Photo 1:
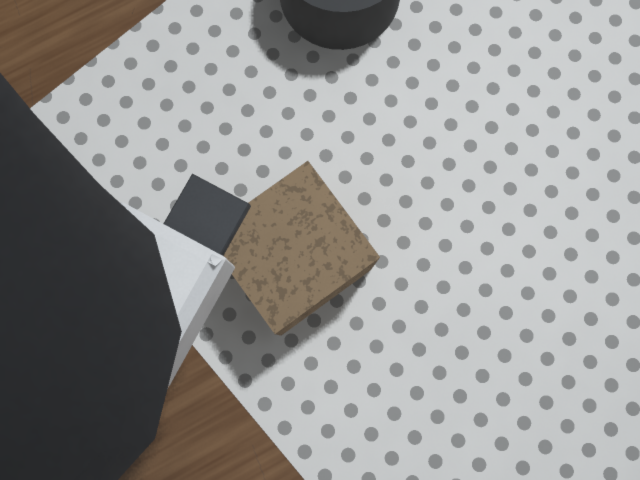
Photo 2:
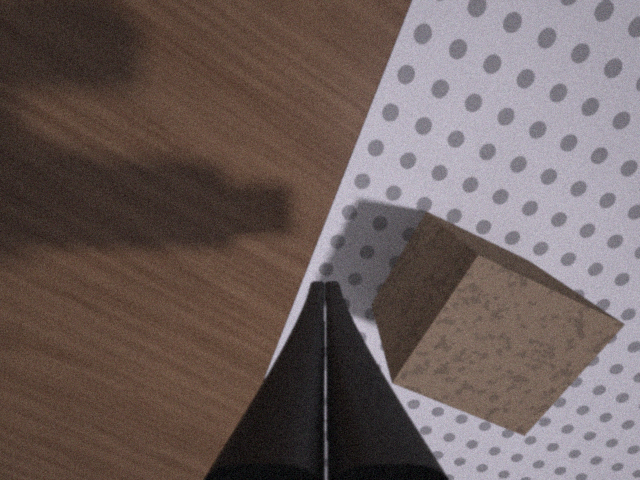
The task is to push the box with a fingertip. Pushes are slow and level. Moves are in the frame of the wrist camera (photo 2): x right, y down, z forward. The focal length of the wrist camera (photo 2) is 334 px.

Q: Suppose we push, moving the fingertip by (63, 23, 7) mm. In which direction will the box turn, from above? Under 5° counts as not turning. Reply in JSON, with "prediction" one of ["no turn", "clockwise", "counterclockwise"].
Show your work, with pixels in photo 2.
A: The push goes from (324, 285) to (491, 343).
In photo 2, it goes mostly right.
The center of mass is at (470, 312). Projected to the push's height, it's at (494, 343).
The push's line passes through the center of mass.
Pushing right, through the center of mass, slides it with almost no turn.
Answer: {"prediction": "no turn"}
